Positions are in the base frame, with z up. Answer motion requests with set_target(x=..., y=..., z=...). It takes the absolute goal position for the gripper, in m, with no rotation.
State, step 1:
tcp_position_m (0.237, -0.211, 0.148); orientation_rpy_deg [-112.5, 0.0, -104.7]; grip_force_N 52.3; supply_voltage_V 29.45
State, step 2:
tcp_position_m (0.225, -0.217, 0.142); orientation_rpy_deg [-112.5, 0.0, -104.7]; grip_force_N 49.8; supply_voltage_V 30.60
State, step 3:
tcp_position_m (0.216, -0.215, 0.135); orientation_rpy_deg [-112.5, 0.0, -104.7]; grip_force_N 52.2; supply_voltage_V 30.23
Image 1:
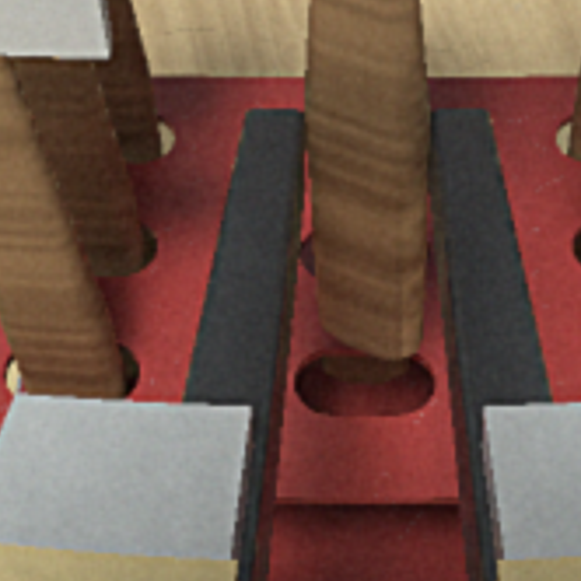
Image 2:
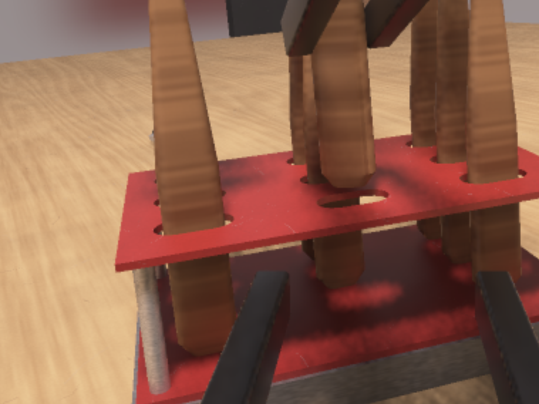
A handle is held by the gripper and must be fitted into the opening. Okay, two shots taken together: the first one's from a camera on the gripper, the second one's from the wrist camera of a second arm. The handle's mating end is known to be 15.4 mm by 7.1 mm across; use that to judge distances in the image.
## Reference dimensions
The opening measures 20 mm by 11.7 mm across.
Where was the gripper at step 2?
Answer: (0.225, -0.217, 0.142)
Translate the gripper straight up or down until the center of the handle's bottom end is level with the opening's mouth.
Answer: set_target(x=0.216, y=-0.215, z=0.133)
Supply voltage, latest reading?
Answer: 30.23 V
